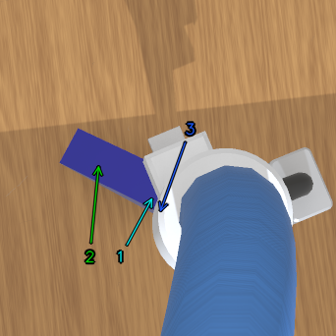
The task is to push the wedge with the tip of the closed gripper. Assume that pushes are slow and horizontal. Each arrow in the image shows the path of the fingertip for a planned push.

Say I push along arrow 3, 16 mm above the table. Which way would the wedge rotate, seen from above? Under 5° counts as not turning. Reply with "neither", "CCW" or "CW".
CW
